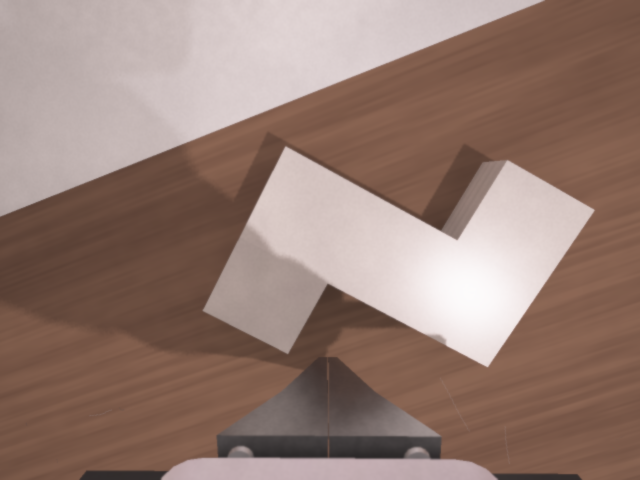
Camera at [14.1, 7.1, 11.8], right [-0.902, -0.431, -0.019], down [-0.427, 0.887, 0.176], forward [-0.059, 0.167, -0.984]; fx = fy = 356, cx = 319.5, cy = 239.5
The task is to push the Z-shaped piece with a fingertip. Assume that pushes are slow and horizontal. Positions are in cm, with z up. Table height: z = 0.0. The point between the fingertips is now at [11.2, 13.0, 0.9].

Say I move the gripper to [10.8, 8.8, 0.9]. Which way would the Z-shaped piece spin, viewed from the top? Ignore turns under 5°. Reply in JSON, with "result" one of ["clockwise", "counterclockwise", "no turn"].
{"result": "counterclockwise"}

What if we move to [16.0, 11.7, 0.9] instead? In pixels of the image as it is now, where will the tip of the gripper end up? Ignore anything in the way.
[210, 280]
